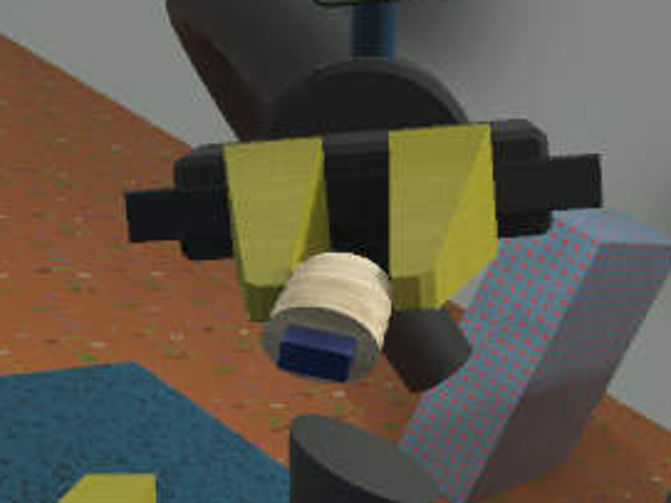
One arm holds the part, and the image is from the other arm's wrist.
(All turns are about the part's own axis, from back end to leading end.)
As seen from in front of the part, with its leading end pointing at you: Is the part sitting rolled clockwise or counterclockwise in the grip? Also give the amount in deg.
clockwise, 15°
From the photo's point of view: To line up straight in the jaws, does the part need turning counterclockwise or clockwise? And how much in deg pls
counterclockwise, 15°
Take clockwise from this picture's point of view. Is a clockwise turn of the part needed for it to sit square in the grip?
no
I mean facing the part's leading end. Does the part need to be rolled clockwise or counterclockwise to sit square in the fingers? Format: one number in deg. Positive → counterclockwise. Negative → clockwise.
15
